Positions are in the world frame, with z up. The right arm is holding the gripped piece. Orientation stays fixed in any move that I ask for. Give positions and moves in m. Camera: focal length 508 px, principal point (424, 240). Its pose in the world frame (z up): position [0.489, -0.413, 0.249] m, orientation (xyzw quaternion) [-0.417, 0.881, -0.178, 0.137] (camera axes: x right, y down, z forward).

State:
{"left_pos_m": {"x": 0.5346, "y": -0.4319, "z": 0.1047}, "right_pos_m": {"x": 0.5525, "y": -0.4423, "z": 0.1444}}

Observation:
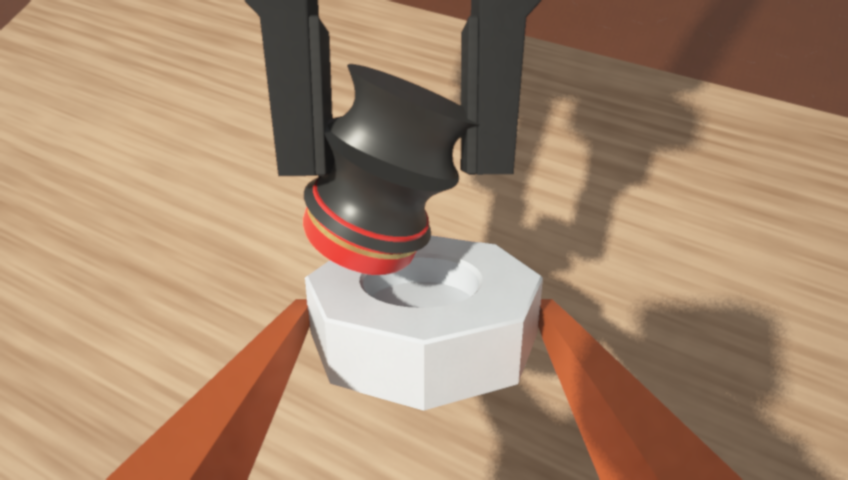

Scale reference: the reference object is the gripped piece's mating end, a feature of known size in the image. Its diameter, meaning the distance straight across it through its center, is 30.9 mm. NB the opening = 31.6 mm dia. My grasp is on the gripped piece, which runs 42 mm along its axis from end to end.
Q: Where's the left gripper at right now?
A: {"x": 0.5346, "y": -0.4319, "z": 0.1047}
